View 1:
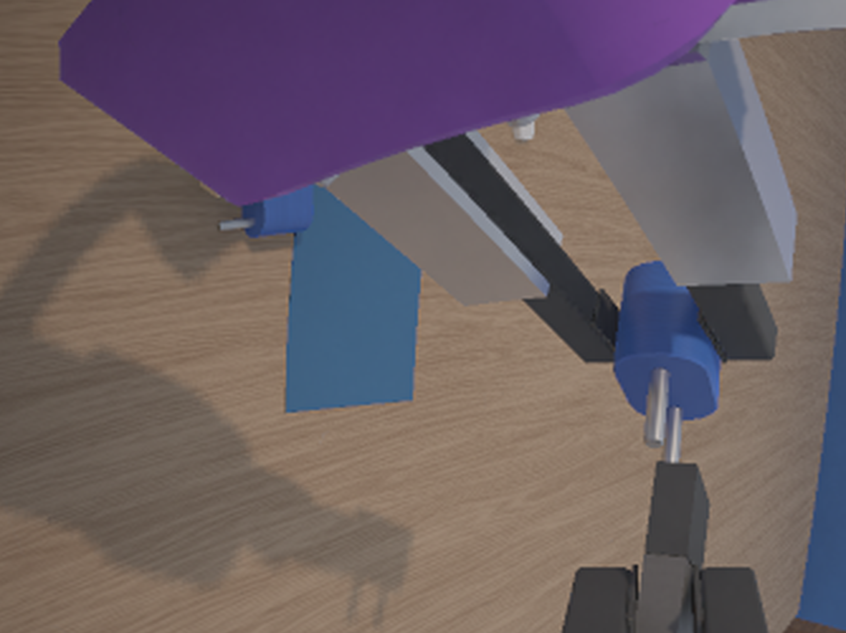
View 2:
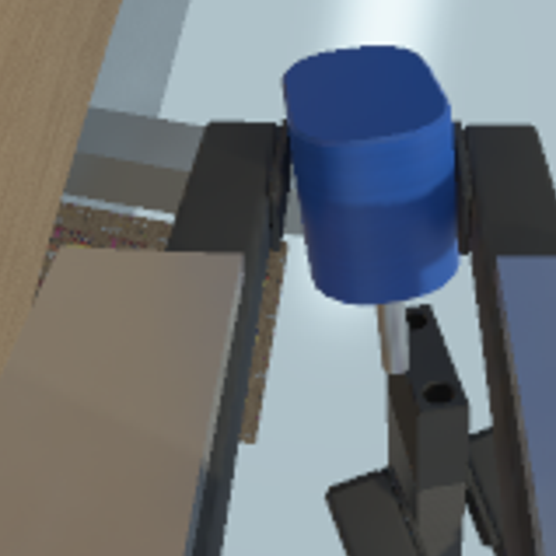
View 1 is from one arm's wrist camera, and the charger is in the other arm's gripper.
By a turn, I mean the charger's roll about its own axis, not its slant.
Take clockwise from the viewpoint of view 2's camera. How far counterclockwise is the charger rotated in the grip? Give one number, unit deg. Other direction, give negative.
9
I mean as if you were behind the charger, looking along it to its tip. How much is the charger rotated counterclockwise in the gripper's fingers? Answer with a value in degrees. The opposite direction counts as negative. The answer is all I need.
9
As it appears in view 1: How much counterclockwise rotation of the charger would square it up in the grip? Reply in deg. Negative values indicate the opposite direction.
9
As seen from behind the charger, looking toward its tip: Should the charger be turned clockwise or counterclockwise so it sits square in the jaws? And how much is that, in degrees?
clockwise, 9°
